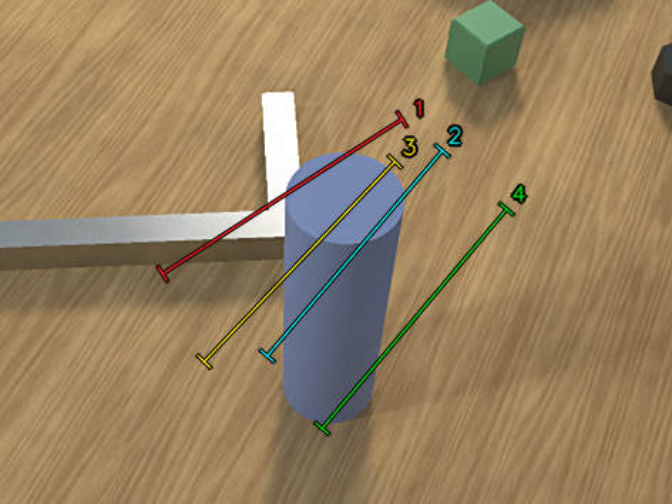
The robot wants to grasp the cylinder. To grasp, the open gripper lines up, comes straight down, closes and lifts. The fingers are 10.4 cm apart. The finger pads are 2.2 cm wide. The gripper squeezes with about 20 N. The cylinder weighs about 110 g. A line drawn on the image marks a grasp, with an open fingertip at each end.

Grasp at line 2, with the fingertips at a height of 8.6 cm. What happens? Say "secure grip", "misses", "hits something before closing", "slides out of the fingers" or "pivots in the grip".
secure grip
